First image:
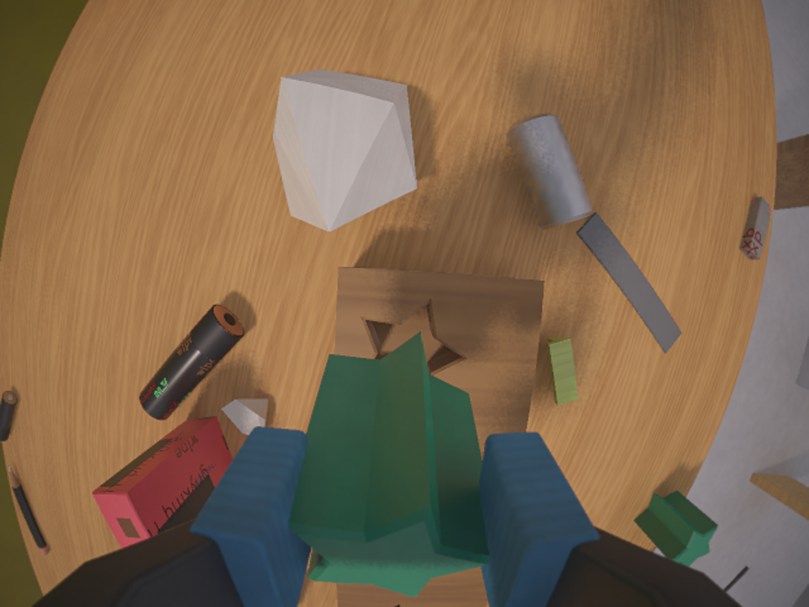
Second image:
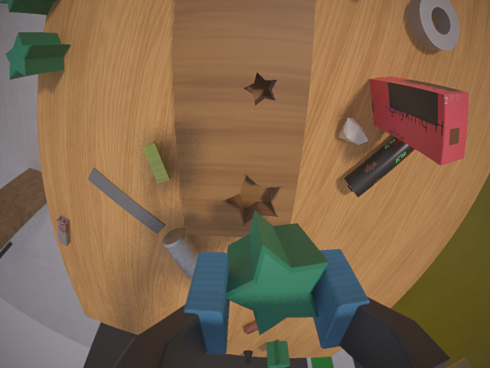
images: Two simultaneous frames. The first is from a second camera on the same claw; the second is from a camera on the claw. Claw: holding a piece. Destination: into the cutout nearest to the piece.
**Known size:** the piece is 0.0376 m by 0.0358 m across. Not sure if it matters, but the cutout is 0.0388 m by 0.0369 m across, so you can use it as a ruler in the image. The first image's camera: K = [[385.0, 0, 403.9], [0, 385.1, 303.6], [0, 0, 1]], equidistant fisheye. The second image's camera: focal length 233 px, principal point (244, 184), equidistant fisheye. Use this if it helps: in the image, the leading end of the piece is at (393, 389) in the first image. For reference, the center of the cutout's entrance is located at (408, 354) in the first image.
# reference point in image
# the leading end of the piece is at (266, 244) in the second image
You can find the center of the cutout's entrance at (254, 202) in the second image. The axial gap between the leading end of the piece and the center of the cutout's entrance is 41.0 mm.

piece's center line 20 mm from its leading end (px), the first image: (391, 445)
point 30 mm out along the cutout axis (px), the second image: (256, 231)
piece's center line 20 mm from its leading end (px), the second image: (270, 260)
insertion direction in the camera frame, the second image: [0.00, -0.47, 0.88]
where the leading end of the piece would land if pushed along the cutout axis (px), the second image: (261, 202)
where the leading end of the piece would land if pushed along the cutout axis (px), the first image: (395, 354)
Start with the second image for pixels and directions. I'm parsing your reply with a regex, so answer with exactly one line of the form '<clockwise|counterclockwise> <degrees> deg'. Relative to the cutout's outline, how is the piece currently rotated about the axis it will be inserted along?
counterclockwise 2.3 deg
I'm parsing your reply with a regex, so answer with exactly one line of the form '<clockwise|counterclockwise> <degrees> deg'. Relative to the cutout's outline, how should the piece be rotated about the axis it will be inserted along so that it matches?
clockwise 2.3 deg
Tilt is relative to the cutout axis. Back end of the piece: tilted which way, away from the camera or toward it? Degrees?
Toward the camera, 21.1°
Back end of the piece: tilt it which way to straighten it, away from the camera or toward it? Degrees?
Away from the camera, 21.1°
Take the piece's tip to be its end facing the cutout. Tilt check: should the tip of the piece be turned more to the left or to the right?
right
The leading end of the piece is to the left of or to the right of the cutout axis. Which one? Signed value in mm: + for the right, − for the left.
4.6
